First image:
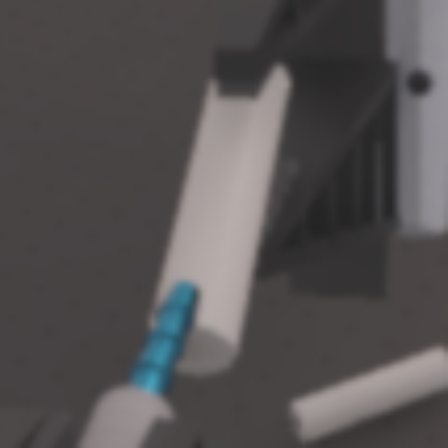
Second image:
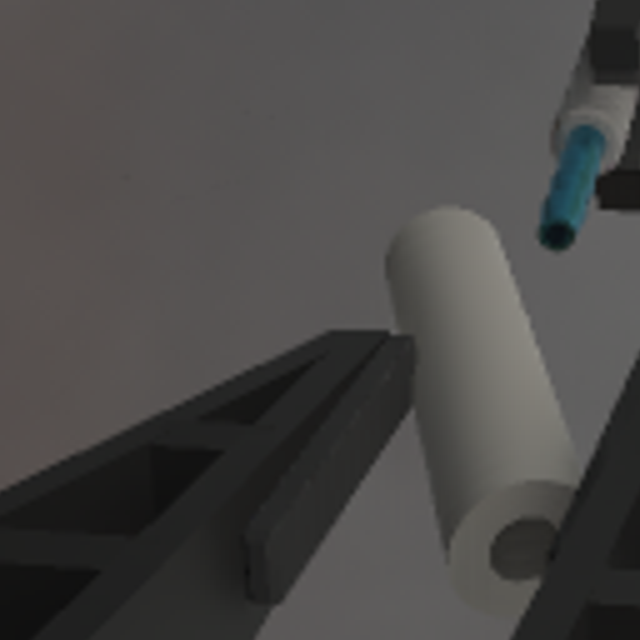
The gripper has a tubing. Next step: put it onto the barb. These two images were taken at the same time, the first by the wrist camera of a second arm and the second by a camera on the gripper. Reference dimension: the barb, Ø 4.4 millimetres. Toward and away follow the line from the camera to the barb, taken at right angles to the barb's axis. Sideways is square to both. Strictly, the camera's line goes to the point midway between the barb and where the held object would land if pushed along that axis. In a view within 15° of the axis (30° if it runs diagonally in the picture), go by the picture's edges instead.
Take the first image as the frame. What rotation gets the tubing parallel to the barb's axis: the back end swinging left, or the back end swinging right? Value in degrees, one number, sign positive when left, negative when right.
-7

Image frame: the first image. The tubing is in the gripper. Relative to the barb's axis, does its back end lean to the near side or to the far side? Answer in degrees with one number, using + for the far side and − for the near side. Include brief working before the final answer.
Leading end at [190, 350]
30 mm back along its center line: [235, 152]
If it were straight, that would be at [243, 210]
The difference has a component of 58.1 px to the near side
At about 6.49 px/mm, that's 58.1 / 6.49 = 9.0 mm
Its back end leans asin(9.0 / 30) = 17° that way, so its leading end points to the far side
Answer: -17

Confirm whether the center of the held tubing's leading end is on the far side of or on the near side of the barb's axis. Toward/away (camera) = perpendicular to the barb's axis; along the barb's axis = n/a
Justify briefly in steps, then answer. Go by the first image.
The first image: leading end at [190, 350], barb at [186, 293]
The second image: leading end at [443, 259], barb at [556, 234]
Let g be the gap along the axis, d the offset away from the first image's camera, and s the offset to the right in the first image
s ≈ 2.8 mm
In the first image it looks -5.7 mm out along the axis: 0.61 g - 0.79 d + 0.01 s = -5.7
In the second image it looks 4.8 mm out along the axis: 0.46 g + 0.58 d - 0.67 s = 4.8
Solving: g = 2.7 mm, d = 9.4 mm
Answer: far side
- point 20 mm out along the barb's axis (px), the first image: [225, 197]
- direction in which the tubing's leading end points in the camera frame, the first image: [-0.08, 0.69, -0.72]
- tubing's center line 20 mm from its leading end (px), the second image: [475, 372]
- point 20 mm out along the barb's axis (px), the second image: [519, 349]
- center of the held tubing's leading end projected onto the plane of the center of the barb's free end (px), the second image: [449, 245]
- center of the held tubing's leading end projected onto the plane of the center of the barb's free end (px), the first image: [185, 365]

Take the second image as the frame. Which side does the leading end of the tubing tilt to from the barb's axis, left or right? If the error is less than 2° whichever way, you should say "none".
left

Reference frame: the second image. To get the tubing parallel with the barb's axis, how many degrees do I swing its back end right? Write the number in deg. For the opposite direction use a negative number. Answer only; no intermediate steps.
-18
